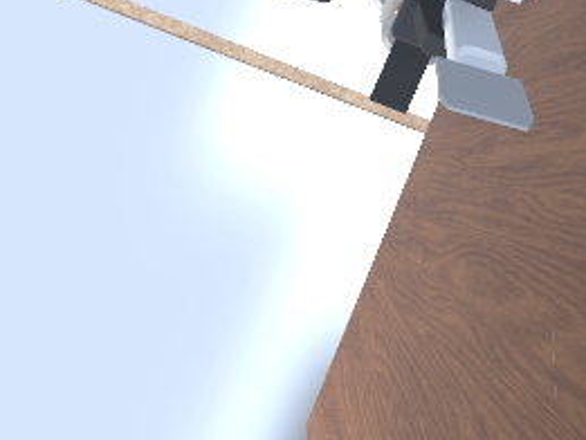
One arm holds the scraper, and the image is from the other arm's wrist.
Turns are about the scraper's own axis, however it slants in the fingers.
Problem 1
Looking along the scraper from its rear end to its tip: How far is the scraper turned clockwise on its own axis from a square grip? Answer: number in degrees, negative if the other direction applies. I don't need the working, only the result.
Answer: 6
